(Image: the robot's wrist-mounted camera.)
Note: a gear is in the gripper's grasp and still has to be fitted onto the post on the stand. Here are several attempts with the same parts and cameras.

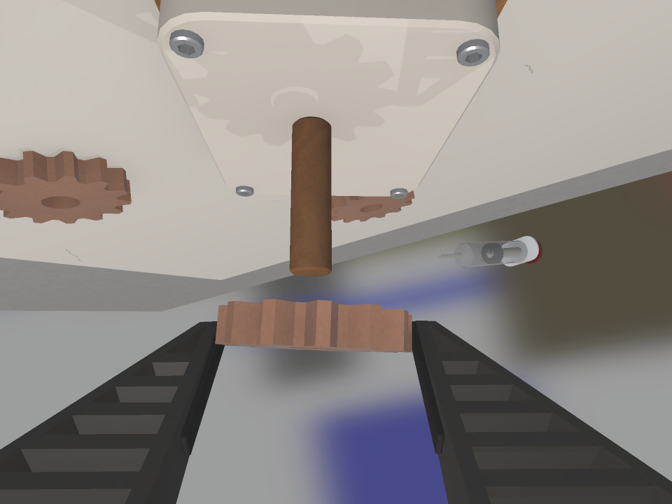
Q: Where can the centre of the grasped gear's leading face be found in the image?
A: [316, 311]
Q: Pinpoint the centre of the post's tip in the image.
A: [310, 273]
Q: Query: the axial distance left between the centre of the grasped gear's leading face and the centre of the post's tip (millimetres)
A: 7.5 mm

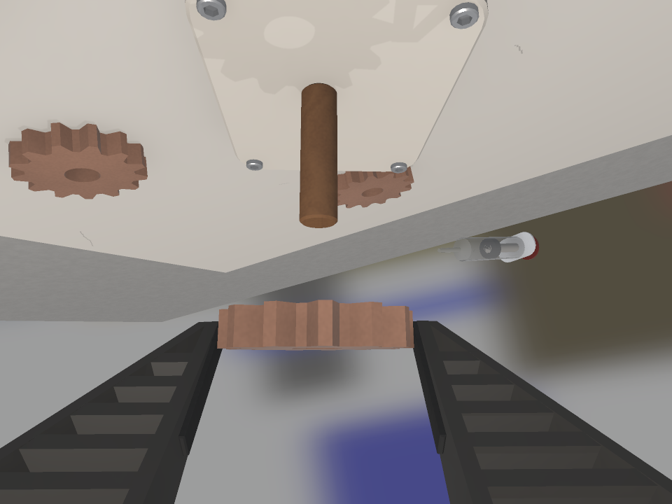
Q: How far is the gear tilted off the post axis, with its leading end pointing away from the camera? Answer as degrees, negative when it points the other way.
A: -1.5
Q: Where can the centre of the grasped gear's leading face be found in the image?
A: [316, 311]
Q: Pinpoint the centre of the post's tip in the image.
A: [318, 223]
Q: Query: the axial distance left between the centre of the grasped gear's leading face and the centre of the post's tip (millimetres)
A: 19.8 mm

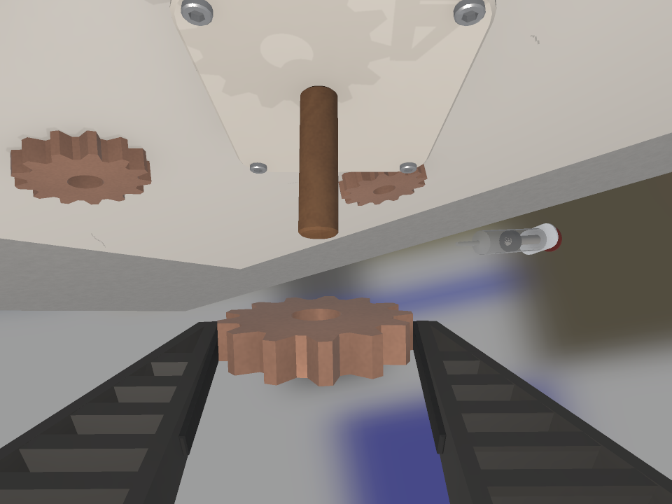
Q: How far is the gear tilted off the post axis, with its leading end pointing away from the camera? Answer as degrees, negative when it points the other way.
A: -18.5
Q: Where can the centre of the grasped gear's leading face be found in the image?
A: [316, 314]
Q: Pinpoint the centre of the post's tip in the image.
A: [318, 234]
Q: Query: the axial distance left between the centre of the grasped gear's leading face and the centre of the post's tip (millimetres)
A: 16.6 mm

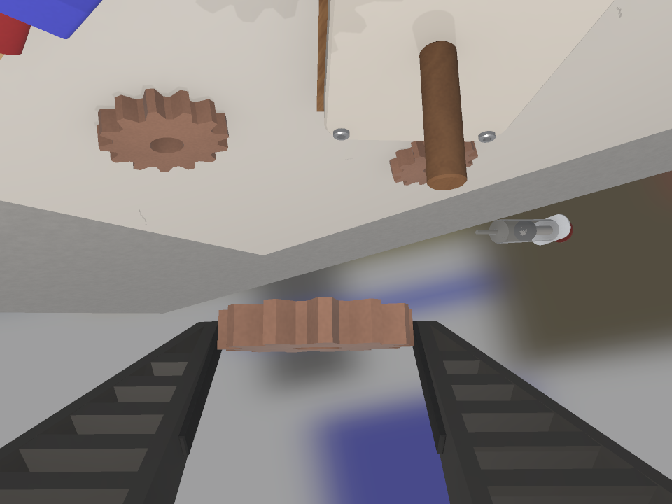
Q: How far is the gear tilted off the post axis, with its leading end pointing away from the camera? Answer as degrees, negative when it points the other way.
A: 0.8
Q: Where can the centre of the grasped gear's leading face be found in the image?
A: [316, 311]
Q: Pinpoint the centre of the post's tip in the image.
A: [447, 183]
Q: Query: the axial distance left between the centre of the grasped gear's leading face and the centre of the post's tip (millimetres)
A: 26.9 mm
